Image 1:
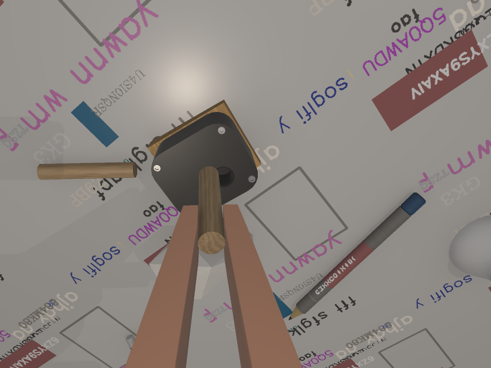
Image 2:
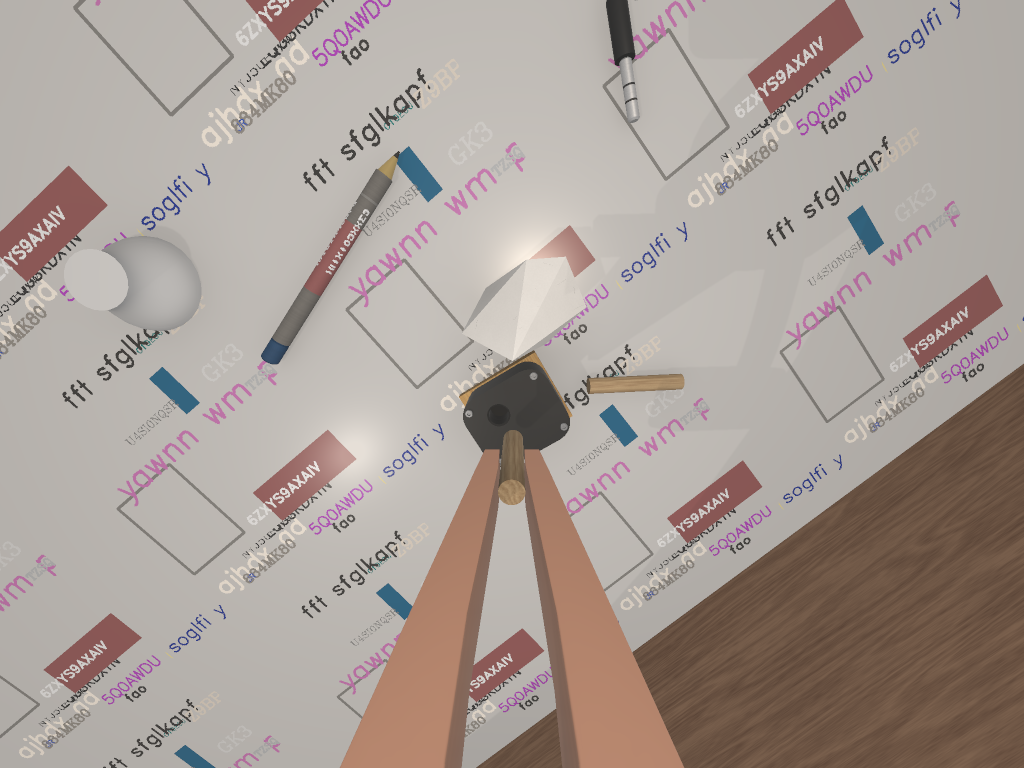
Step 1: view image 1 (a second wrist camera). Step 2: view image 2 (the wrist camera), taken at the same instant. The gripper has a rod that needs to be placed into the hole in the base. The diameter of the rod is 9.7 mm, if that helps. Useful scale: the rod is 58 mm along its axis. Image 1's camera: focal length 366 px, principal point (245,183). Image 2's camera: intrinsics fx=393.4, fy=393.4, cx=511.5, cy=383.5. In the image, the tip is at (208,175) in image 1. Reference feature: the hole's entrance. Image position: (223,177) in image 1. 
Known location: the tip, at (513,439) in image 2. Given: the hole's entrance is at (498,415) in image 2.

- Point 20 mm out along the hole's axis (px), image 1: (224,193)
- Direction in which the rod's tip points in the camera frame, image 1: [-0.11, -0.44, 0.89]
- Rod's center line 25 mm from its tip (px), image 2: (512,458)
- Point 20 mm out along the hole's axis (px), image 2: (497,427)
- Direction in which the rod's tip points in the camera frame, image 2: [0.01, -0.19, 0.98]
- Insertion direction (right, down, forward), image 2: [0.00, -0.22, 0.98]
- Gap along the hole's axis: 15.3 mm
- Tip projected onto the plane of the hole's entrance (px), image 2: (513,429)
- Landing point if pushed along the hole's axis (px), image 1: (208,164)
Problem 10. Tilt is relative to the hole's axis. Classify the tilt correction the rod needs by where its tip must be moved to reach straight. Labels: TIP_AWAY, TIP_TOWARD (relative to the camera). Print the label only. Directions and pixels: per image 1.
TIP_AWAY
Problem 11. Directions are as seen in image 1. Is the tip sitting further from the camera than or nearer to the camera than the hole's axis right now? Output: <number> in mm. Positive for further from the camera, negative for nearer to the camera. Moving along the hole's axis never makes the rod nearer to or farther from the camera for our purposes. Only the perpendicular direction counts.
-8.1
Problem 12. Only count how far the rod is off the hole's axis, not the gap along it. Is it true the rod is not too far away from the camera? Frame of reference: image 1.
Yes
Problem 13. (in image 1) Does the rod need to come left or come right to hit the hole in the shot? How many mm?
Right, 7.3 mm
